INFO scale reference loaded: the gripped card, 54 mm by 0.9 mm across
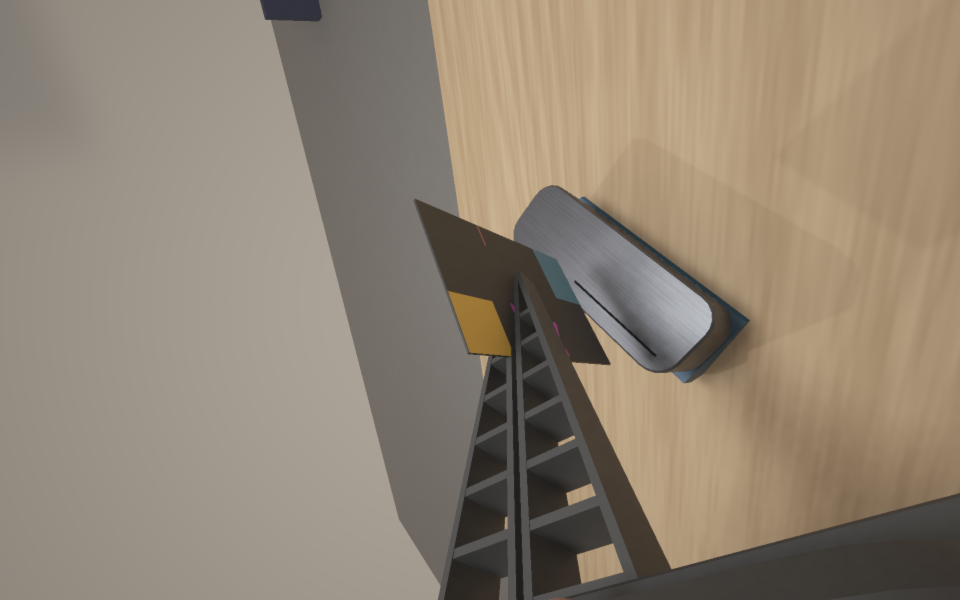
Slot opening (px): (612, 315)
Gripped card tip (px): (581, 308)
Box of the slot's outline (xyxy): [575, 281, 655, 355]
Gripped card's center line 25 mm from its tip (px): (551, 300)
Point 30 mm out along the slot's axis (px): (584, 309)
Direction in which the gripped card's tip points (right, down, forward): [0.65, 0.15, 0.75]
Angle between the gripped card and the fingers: 60.0 deg
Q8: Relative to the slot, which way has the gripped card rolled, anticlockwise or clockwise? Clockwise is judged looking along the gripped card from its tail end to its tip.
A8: Clockwise
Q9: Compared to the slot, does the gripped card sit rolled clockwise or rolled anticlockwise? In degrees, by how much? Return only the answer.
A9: 17.3 deg clockwise
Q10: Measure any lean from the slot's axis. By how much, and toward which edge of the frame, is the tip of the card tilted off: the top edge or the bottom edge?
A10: 1.7° toward the bottom edge
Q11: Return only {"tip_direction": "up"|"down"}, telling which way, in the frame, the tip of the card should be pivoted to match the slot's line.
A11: {"tip_direction": "up"}
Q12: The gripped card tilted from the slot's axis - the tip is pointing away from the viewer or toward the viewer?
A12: Toward
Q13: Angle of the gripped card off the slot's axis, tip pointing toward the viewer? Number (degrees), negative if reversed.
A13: 2.0
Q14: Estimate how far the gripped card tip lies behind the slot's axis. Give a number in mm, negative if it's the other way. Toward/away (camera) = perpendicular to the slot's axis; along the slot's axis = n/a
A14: 2.9
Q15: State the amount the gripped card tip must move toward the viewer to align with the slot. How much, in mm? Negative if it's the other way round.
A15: 2.9
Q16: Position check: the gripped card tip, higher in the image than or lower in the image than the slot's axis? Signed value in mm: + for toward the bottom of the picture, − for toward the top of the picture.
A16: -0.2
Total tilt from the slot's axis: 2.6 deg
